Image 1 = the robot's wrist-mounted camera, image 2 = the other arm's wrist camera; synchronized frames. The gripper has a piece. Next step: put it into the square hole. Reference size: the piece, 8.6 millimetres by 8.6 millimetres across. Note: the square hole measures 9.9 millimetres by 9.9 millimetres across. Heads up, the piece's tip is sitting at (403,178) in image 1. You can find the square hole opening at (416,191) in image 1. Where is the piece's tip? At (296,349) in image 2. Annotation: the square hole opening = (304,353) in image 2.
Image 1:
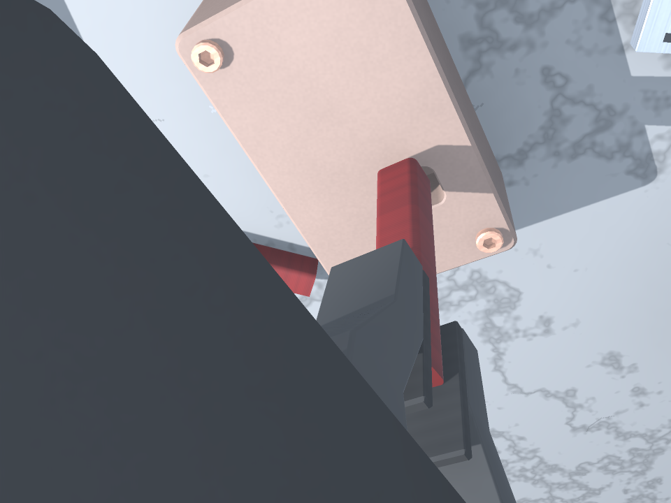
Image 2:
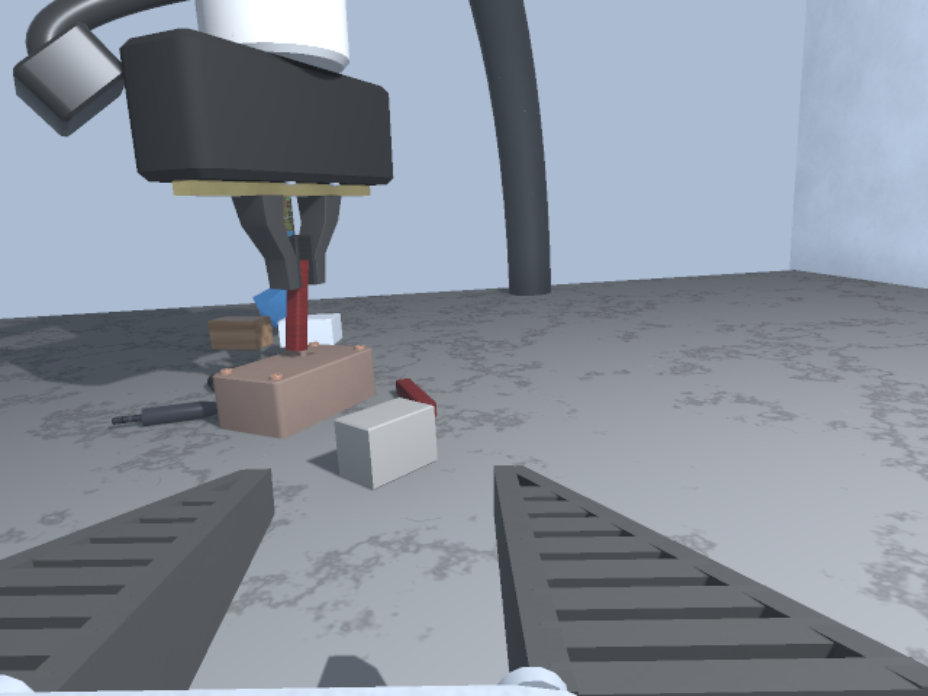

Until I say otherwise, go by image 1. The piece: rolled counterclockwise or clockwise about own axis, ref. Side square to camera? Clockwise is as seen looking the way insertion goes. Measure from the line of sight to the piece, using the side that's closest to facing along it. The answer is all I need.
counterclockwise

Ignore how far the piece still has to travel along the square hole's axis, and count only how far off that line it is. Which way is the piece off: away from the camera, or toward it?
toward

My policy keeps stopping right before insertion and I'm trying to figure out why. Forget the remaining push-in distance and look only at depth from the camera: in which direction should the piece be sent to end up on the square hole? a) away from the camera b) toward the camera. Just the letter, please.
a

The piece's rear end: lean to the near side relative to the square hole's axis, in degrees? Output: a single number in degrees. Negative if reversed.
-8

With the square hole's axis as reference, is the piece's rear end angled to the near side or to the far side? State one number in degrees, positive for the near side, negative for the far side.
-8

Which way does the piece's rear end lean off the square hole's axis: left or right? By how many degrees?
0 degrees

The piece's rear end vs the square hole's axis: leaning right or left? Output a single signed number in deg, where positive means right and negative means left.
0
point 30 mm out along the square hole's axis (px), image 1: (420,287)
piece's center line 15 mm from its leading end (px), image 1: (405,231)
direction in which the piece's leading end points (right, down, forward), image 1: [0.06, -0.72, 0.69]
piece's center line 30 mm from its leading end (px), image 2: (297,292)
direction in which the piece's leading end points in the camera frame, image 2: [-0.05, 0.99, 0.13]
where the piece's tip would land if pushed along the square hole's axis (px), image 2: (297,356)
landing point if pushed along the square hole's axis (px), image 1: (403,169)

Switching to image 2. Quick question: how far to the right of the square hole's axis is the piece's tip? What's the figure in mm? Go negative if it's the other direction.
-4.1

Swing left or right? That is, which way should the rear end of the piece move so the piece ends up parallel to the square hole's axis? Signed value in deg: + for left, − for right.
7

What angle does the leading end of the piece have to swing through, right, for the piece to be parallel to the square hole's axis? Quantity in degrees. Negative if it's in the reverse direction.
7
